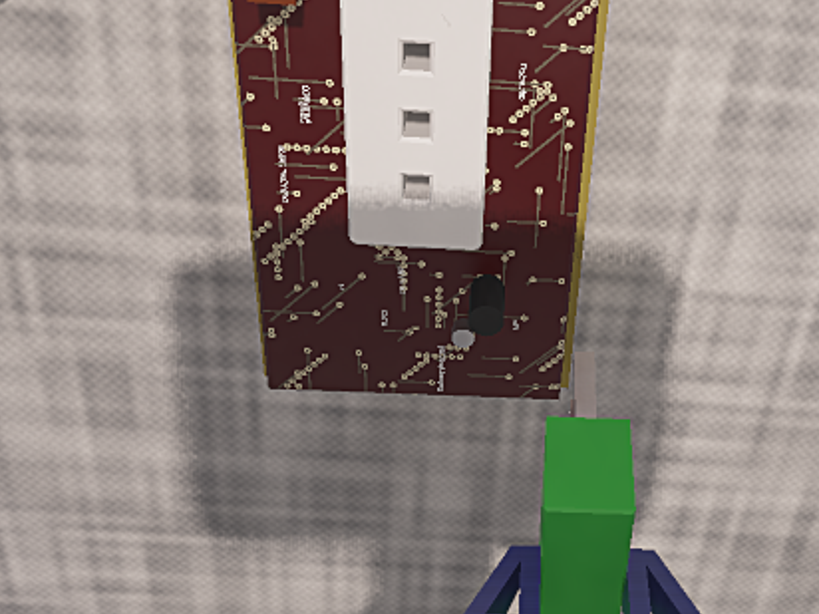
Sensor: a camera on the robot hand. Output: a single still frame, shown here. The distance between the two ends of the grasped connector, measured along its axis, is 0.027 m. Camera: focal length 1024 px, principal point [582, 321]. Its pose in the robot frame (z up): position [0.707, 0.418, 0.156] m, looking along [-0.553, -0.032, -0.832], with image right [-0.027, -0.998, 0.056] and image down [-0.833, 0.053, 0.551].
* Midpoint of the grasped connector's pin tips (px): [579, 406]
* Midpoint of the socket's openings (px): [416, 126]
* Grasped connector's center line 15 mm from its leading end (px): [581, 498]
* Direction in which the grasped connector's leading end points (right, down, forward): [-0.01, -0.64, 0.77]
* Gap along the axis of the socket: 9.7 mm
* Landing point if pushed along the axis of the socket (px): [576, 361]

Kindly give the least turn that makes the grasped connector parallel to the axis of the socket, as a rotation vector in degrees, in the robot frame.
[3, 6, 0]

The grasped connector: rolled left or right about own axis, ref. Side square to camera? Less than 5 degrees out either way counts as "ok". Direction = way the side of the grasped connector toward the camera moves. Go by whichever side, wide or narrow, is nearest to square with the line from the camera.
ok

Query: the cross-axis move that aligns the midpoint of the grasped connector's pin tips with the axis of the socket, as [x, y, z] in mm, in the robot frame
[34.4, 17.3, 0.0]

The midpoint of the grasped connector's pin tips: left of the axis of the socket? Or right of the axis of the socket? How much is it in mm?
Right, 20.2 mm

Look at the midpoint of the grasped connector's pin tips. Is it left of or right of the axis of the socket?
Right

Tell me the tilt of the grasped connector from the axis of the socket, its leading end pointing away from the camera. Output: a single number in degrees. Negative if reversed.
-7

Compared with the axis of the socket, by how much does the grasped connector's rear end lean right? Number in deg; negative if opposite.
-2

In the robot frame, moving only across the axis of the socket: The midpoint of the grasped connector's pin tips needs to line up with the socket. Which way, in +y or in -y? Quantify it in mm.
+y, 17.3 mm

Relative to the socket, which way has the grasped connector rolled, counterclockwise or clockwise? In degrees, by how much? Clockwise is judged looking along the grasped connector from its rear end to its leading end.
Counterclockwise, 2 degrees

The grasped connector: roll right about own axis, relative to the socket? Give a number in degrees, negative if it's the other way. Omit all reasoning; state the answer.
-2

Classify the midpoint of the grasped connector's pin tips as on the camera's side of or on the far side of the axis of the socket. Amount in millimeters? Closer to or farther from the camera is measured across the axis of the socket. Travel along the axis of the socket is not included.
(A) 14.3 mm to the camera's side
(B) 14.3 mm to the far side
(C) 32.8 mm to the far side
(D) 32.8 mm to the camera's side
C
